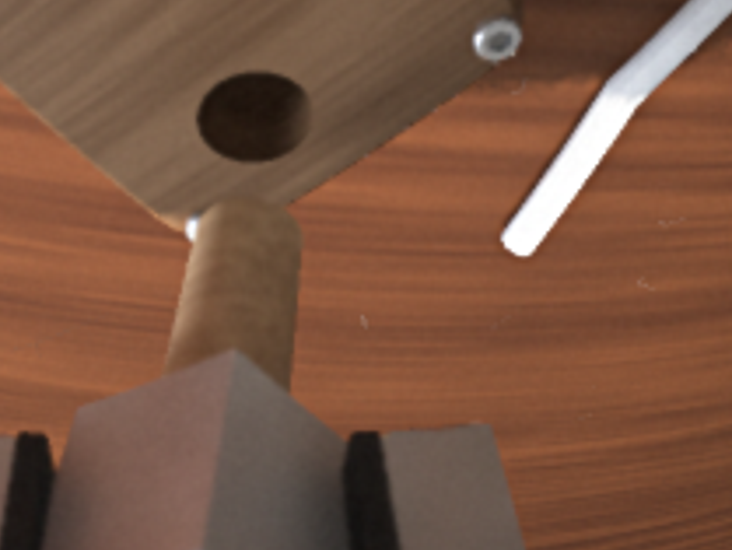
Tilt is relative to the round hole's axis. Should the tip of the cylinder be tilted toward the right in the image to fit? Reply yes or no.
no
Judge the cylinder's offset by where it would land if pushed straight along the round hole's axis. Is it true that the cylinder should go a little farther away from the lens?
No
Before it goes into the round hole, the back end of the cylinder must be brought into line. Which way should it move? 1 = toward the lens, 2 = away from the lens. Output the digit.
2
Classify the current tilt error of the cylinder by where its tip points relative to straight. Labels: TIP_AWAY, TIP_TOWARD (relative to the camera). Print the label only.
TIP_AWAY
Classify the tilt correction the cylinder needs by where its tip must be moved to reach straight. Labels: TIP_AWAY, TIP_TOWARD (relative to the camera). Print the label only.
TIP_TOWARD
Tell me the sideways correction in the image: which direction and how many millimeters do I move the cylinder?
Right, 1.8 mm
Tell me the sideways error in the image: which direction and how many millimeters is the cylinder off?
Left, 1.8 mm
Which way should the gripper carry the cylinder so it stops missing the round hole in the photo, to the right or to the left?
It should carry it to the right.
